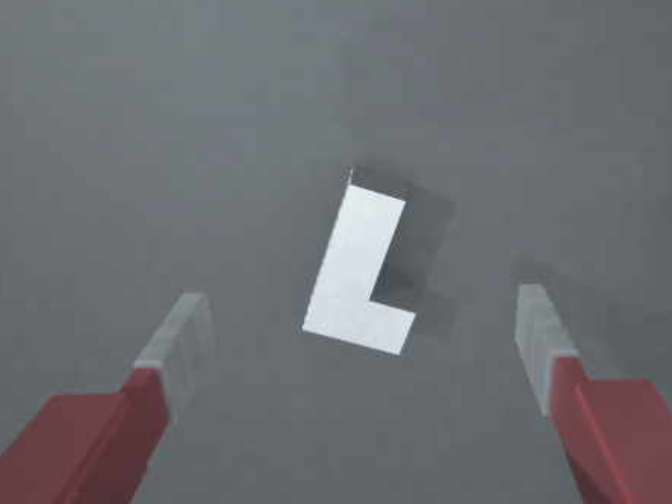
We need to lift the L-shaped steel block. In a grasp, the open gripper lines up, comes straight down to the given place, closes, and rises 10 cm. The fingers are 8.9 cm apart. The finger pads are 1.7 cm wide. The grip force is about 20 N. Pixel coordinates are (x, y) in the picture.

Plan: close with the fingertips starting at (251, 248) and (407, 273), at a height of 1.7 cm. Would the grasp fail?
No
